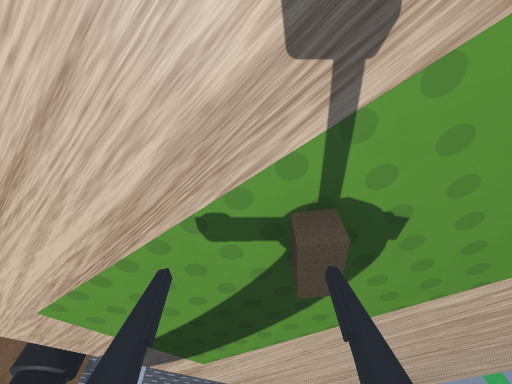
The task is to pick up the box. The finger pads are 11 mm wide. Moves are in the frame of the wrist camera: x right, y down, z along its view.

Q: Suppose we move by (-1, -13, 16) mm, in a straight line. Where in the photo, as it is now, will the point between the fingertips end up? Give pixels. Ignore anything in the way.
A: (249, 244)

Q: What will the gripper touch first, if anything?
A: The box

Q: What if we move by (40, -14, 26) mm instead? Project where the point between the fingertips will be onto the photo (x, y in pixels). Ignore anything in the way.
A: (305, 239)

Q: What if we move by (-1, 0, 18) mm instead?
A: (248, 262)

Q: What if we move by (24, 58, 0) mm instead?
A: (289, 366)

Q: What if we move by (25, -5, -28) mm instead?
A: (299, 283)
